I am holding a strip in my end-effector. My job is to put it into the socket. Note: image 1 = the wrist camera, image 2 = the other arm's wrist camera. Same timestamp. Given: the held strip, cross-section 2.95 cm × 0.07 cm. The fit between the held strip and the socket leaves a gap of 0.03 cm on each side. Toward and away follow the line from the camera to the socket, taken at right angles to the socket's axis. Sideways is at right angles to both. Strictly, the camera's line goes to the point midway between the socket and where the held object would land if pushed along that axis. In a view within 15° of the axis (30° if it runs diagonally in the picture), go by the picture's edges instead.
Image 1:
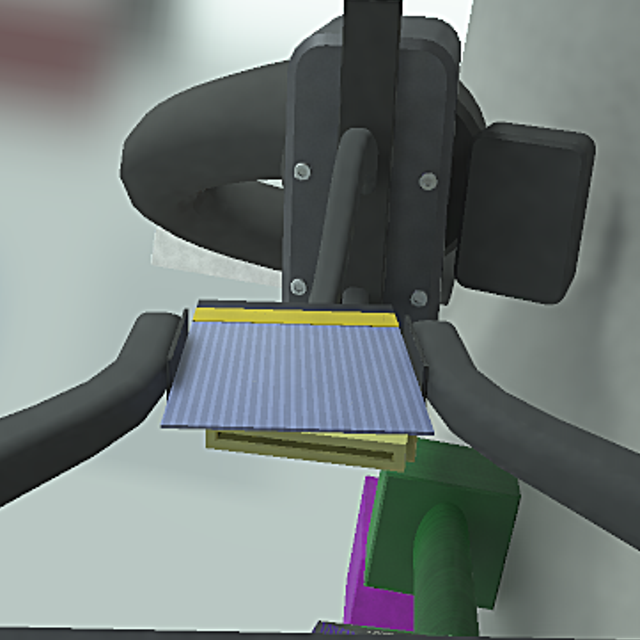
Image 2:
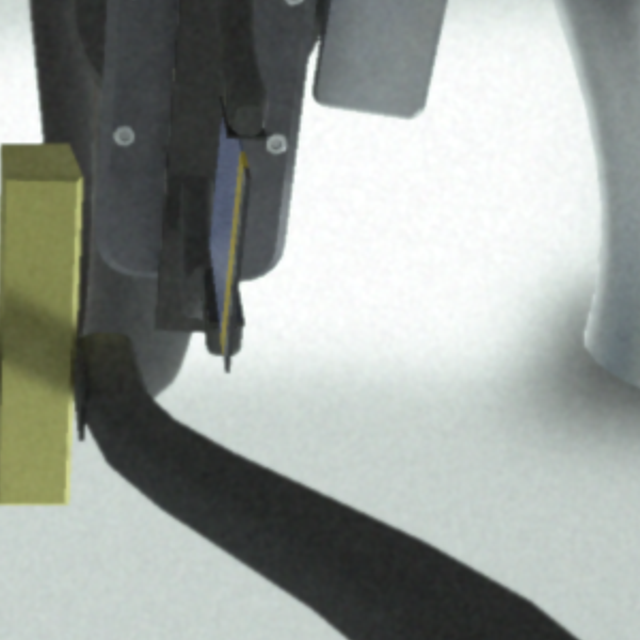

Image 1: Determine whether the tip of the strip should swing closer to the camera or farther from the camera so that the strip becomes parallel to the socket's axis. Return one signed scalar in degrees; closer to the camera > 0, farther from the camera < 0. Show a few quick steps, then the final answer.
Tip at [295, 304]
30 mm back along its center line: [296, 379]
If it were straight, that would be at [251, 403]
The difference has a component of 35.3 px closer to the camera
At about 7.04 px/mm, that's 35.3 / 7.04 = 5.0 mm
Its back end leans asin(5.0 / 30) = 10° that way, so its tip points farther from the camera
So: 10
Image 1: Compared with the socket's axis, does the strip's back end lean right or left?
Right
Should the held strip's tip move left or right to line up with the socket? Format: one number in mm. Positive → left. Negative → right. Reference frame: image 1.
-9.1
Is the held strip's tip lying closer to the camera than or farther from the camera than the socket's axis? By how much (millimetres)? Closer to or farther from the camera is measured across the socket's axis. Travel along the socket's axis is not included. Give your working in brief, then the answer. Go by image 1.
Image 1: tip at [295, 304], socket at [303, 446]
Image 2: tip at [237, 279], socket at [28, 279]
Let g be the gap along the axis, d the offset away from image 1's camera, and s the offset to the right in image 1
s ≈ -9.1 mm
In image 1 it looks -19.7 mm out along the axis: 0.56 g + 0.83 d + 0.04 s = -19.7
In image 2 it looks 28.1 mm across the axis (right is positive): -0.99 d - 0.14 s = 28.1
Solving: g = 5.6 mm, d = -27.1 mm
So: 27.1 mm closer
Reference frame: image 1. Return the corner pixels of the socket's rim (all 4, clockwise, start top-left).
[217, 432], [393, 453], [392, 460], [217, 439]
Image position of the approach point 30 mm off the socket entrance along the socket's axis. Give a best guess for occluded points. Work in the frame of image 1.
[267, 563]
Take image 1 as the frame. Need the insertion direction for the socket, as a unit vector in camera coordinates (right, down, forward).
[0.17, -0.35, 0.92]
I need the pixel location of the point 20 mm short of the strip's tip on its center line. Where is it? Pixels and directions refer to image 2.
[228, 221]
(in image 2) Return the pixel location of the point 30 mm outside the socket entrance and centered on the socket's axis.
[22, 226]
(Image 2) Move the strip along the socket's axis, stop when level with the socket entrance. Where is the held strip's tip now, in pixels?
[246, 290]
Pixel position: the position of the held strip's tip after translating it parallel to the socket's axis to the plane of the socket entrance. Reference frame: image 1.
[301, 290]
